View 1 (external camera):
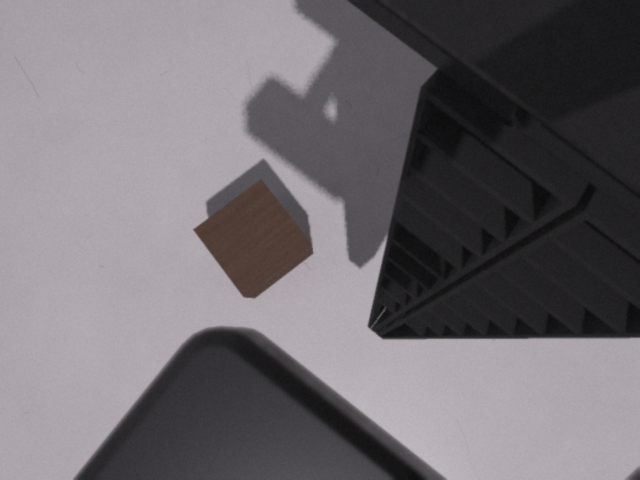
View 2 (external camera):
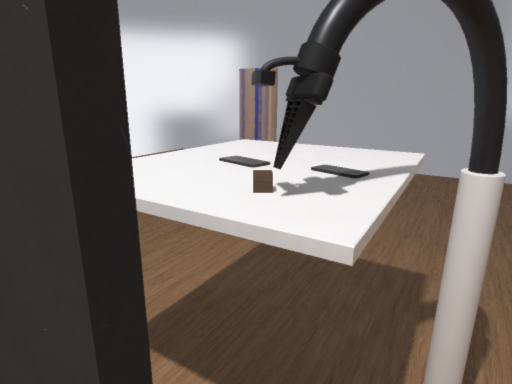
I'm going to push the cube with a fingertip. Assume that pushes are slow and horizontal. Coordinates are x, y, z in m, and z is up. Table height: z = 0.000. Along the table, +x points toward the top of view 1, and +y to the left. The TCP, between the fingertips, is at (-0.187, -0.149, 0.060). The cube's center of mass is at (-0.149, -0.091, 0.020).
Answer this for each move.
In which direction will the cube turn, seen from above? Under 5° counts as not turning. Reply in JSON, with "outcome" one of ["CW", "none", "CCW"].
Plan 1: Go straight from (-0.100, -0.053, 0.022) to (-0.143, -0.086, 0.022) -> {"outcome": "none"}
